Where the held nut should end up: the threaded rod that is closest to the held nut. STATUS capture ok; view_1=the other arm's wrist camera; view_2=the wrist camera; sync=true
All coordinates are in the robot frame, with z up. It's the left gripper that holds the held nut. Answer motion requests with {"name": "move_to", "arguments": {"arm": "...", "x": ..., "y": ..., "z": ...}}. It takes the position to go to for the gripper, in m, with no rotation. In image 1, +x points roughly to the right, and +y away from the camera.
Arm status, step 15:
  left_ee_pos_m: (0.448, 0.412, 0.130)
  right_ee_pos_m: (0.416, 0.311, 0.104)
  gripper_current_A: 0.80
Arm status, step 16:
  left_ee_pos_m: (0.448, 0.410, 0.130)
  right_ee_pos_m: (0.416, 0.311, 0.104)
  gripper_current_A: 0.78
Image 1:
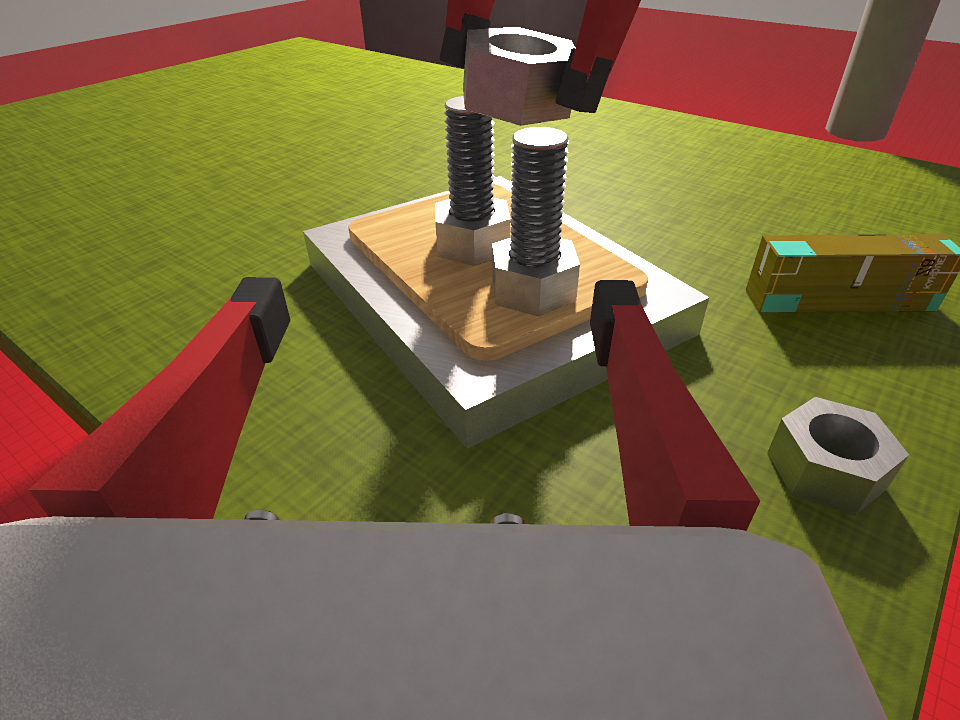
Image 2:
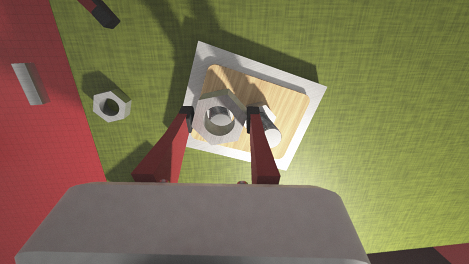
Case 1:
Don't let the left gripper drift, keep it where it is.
{"name": "move_to", "arguments": {"arm": "left", "x": 0.448, "y": 0.410, "z": 0.130}}
